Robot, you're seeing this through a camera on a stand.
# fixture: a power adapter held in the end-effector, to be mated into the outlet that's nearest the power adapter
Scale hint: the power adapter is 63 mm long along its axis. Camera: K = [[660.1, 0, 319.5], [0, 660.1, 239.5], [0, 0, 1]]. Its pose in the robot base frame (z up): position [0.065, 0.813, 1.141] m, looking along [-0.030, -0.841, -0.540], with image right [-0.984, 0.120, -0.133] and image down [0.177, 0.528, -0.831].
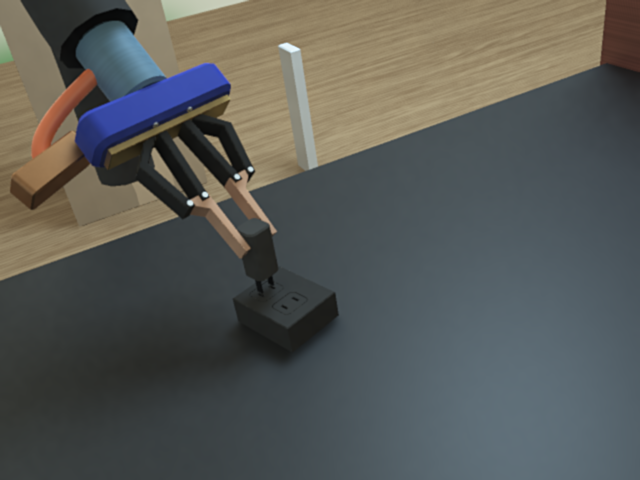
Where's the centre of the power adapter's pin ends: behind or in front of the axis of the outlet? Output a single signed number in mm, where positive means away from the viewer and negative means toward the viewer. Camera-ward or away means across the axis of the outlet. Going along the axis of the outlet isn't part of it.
0.0
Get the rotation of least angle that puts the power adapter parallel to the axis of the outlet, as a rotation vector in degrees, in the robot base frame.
[0, 0, 0]
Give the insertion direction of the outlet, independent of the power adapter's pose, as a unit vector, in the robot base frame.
[0.00, 0.00, -1.00]
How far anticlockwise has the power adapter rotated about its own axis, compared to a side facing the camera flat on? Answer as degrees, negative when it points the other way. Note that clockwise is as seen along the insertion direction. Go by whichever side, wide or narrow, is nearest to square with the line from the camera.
35
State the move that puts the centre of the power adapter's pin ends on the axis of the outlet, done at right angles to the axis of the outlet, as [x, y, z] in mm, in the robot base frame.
[0.1, 0.0, 0.0]
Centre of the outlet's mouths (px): [266, 291]
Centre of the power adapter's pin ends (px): [266, 288]
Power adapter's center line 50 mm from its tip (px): [255, 239]
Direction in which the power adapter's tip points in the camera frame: [0.13, 0.83, 0.54]
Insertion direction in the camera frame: [0.13, 0.83, 0.54]
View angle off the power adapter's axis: 54°
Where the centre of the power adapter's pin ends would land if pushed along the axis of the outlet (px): [266, 290]
